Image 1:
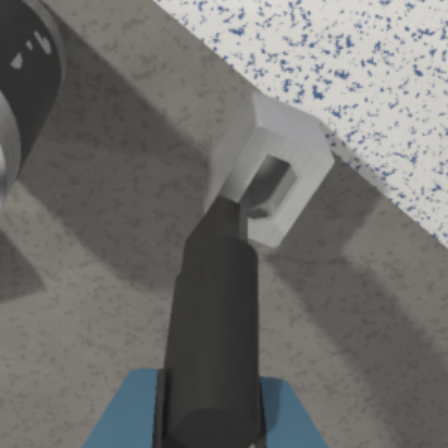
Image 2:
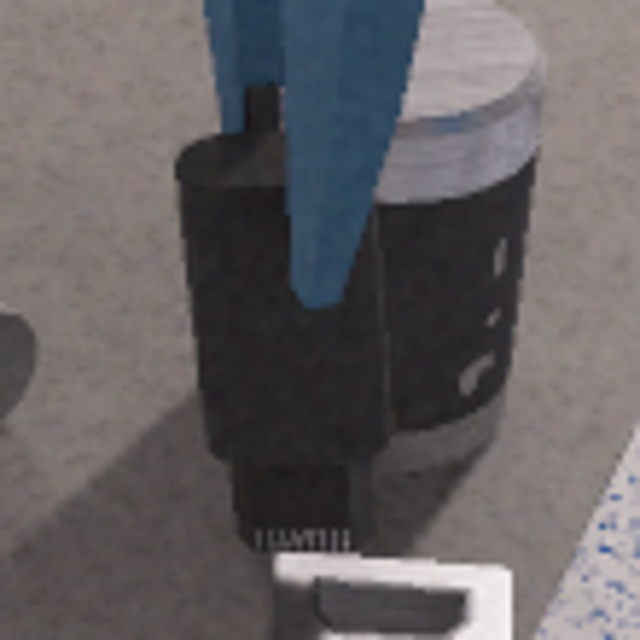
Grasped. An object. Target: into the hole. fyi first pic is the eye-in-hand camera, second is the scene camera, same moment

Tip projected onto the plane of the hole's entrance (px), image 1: [217, 212]
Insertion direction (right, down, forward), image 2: [0.01, 0.77, 0.63]

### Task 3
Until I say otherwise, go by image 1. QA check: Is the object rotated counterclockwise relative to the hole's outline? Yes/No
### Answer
No

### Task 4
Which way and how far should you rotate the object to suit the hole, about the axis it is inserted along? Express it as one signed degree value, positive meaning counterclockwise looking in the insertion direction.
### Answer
+3°
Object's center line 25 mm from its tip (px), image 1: [213, 303]

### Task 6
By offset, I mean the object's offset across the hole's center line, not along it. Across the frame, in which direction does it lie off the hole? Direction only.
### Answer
left

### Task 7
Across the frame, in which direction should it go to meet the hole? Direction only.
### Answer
right
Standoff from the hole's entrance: 6 mm
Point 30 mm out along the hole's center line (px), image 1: [281, 267]
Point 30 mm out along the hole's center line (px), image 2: [410, 424]

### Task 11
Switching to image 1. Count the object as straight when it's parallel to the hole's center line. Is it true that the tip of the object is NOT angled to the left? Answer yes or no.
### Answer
yes
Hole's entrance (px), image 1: [267, 190]
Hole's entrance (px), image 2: [391, 610]

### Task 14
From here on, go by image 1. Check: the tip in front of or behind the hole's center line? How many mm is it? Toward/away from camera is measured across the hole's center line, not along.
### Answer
Behind, 5 mm

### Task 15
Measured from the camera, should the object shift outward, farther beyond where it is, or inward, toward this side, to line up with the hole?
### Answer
Inward
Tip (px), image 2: [307, 532]

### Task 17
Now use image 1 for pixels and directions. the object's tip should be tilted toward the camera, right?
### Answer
no
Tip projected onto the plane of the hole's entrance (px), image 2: [305, 565]
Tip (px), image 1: [218, 225]
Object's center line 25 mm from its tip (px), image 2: [292, 374]

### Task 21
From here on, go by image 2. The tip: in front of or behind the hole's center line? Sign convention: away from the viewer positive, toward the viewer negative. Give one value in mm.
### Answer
8

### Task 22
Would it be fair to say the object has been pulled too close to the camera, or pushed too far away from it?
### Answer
pushed
